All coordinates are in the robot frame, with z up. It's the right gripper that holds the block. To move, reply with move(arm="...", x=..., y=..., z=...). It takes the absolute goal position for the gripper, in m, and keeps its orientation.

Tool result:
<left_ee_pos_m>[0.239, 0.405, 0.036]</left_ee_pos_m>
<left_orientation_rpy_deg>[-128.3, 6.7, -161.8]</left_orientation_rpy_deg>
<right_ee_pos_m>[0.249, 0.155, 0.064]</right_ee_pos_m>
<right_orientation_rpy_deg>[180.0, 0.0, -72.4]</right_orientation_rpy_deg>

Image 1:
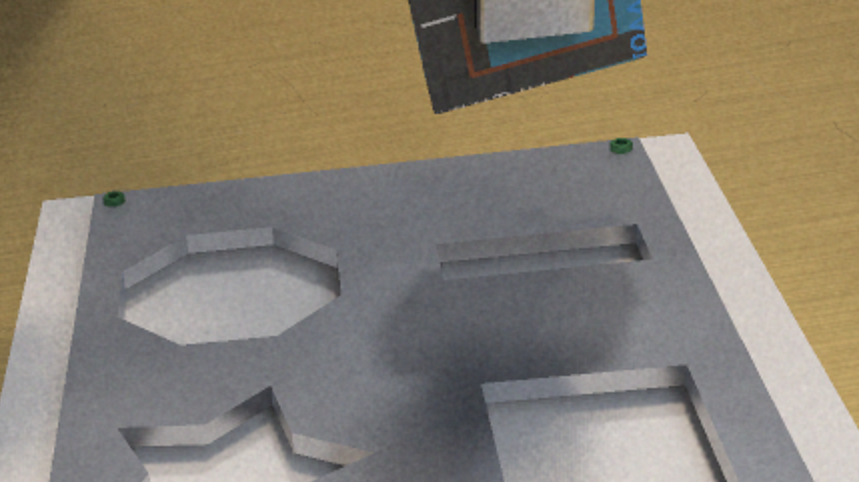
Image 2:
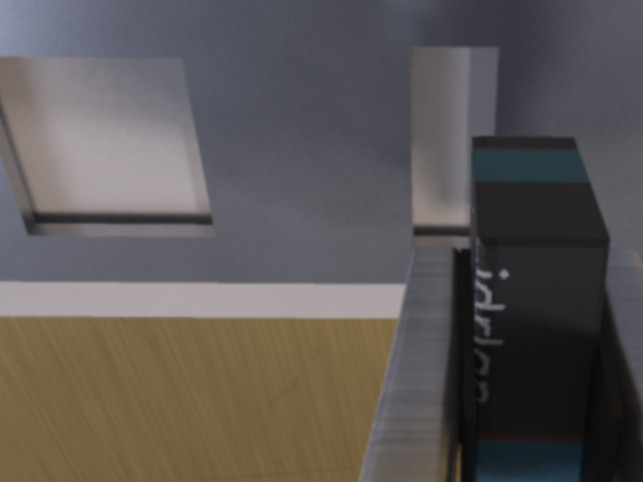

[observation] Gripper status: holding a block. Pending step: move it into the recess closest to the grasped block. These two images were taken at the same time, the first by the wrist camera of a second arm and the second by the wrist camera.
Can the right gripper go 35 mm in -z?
move(arm="right", x=0.249, y=0.155, z=0.029)
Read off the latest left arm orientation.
[-128.3, 6.7, -161.8]
